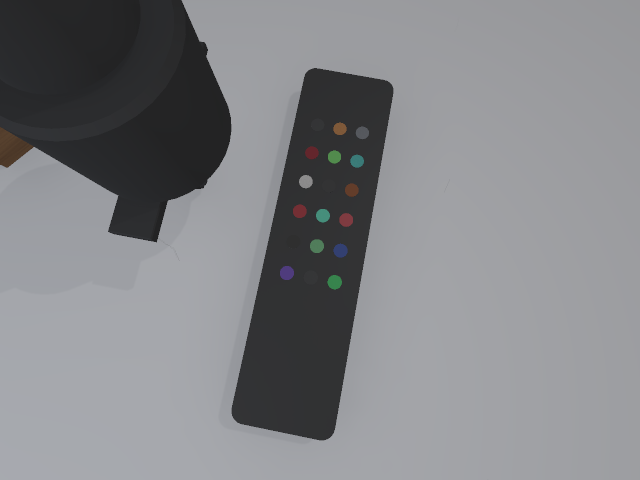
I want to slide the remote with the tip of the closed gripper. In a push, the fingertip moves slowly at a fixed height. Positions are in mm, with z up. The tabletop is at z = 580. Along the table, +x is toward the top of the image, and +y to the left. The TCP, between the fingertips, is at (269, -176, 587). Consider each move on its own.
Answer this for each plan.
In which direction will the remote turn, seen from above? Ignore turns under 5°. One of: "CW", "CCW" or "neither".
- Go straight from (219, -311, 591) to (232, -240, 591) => neither
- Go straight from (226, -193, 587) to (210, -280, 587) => CCW
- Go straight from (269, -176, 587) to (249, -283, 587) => CW
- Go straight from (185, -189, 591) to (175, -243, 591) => CCW
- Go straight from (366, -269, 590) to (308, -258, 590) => neither
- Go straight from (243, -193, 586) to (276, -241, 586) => CW
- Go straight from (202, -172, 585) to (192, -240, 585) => CCW
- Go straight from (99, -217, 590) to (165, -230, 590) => neither
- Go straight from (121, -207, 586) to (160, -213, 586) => neither
